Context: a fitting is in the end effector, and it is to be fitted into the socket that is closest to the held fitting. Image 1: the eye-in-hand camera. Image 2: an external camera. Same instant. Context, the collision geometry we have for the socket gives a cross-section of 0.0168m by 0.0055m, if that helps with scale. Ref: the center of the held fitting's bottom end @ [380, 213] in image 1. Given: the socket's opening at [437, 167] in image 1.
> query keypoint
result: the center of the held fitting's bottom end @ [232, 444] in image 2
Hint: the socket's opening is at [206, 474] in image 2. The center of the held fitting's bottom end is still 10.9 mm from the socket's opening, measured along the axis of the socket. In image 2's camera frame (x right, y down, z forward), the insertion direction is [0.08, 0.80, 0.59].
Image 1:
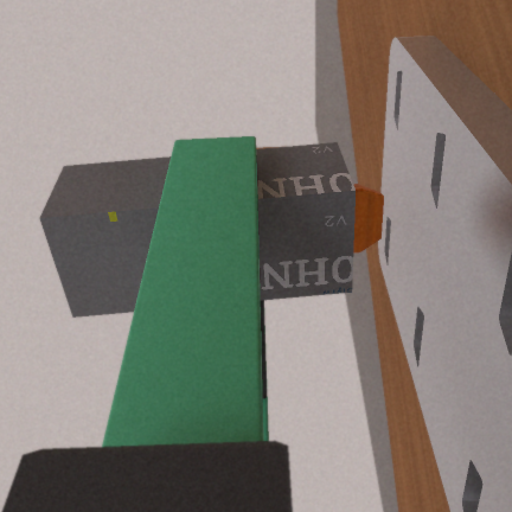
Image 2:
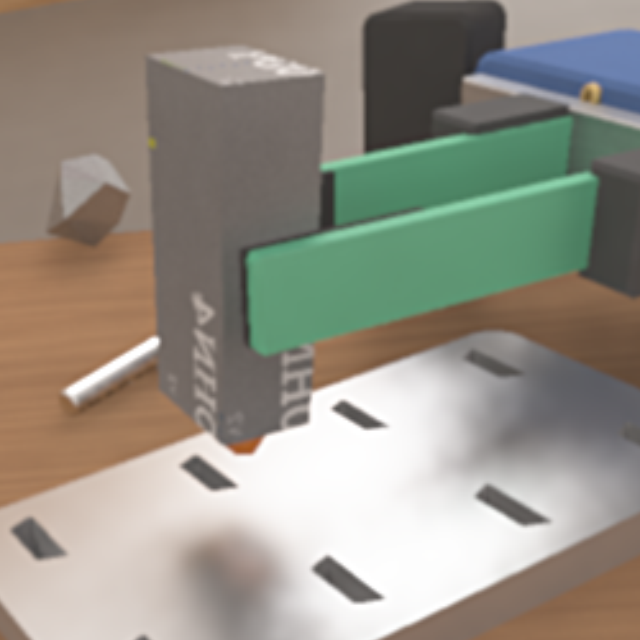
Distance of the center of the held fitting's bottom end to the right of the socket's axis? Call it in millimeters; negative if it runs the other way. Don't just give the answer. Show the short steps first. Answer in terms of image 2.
Tip at [232, 444], socket at [206, 474]
Gap along the axis ≈ 10.9 mm
Pushed straight in, it lands at [237, 494]
Its miss has a component of 28.6 px right
Scale that way ≈ 5.15 px/mm
Offset = 28.6 / 5.15 = 5.6 mm
Answer: 5.6
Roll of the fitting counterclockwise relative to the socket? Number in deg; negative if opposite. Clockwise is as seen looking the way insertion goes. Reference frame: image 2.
-4
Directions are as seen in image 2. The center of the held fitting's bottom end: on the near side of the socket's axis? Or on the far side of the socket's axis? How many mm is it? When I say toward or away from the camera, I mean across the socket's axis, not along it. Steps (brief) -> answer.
Image 2: tip at [232, 444], socket at [206, 474]
Image 1: tip at [380, 213], socket at [437, 167]
Let g be the gap along the axis, d the offset away from image 2's camera, and s the offset to the right in image 2
s ≈ 5.5 mm
In image 2 it looks 5.0 mm out along the axis: 0.86 g + 0.5 d - 0.01 s = 5.0
In image 1 it looks 11.7 mm out along the axis: 0.96 g - 0.24 d - 0.15 s = 11.7
Solving: g = 10.9 mm, d = -8.6 mm
Answer: 8.6 mm to the near side
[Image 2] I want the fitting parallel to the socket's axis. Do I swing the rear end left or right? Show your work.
Tip at [232, 444]
50 mm back along its center line: [232, 166]
If it were straight, that would be at [207, 169]
The difference has a component of 24.9 px right
At about 6.24 px/mm, that's 24.9 / 6.24 = 4.0 mm
Its rear end leans asin(4.0 / 50) = 5° that way, so its tip points left
Answer: left
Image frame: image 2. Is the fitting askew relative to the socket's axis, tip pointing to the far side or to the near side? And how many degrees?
1° to the near side
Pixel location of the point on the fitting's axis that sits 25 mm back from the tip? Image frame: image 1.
[261, 223]
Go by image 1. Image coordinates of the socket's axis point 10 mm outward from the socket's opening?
[387, 168]
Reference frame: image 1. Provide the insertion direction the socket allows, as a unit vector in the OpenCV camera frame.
[1.00, -0.03, -0.05]
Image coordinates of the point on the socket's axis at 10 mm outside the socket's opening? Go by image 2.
[201, 429]
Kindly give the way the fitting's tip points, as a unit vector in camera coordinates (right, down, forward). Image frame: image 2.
[0.00, 0.82, 0.57]
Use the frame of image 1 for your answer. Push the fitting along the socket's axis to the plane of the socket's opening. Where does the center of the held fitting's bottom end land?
[433, 211]
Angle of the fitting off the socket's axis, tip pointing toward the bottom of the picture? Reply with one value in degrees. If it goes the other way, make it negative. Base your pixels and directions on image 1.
-3
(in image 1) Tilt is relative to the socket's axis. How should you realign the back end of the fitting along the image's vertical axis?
Tilt it up
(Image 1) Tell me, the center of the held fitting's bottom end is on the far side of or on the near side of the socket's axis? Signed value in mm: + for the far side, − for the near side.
4.9
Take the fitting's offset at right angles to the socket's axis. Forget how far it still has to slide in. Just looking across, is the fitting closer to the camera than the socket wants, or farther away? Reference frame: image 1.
farther away
